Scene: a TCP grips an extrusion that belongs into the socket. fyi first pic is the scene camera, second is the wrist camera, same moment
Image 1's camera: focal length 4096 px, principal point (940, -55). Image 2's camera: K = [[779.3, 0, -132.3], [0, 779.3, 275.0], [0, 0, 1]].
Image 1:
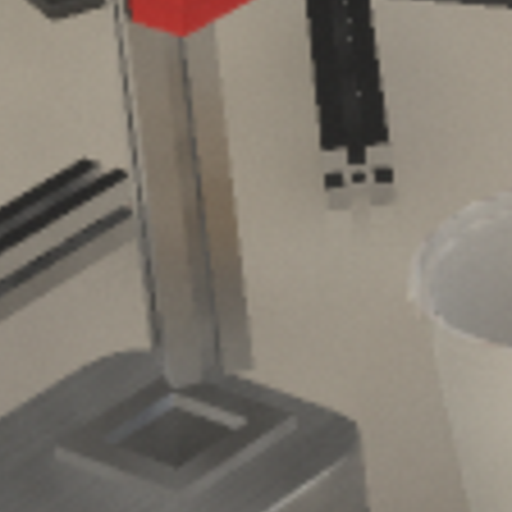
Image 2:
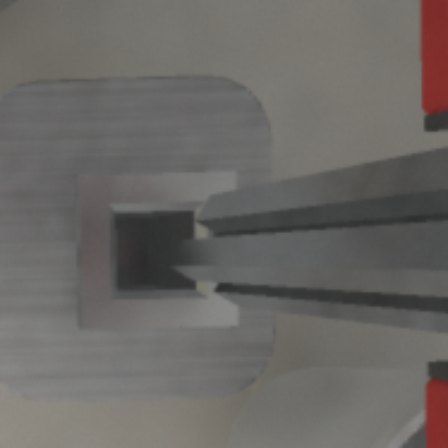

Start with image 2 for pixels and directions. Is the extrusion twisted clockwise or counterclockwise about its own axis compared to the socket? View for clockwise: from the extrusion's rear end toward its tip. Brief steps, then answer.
Across its tip, its midline runs from (203, 286) to (245, 215)
Matched to the socket, that would run from (225, 291) to (223, 209)
So it's rolled about 32° clockwise
=> Clockwise

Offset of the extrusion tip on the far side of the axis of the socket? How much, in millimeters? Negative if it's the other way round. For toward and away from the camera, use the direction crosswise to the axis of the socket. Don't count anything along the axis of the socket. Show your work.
Image 2: tip at (224, 250), socket at (158, 250)
Image 1: tip at (202, 360), socket at (174, 429)
Let g be the gap along the axis, d the offset away from image 2's camera, and s the offset downward in image 2
s ≈ 0.3 mm
In image 2 it looks 7.5 mm out along the axis: 0.33 g + 0.94 d = 7.5
In image 1 it looks 7.8 mm out along the axis: 0.86 g + 0.35 d - 0.37 s = 7.8
Solving: g = 6.9 mm, d = 5.5 mm
=> 5.5
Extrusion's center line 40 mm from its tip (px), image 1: (166, 63)
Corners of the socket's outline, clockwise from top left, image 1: (112, 437), (173, 398), (237, 421), (176, 461)
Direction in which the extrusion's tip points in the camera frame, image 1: [0.03, 0.91, 0.42]
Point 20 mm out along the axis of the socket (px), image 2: (225, 248)
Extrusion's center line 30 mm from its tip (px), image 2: (381, 246)
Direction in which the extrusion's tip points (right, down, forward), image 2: [0.02, -0.02, 1.00]
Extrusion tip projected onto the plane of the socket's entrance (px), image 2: (201, 251)
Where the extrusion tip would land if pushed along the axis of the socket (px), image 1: (208, 409)

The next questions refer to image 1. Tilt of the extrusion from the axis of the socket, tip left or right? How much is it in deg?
0°
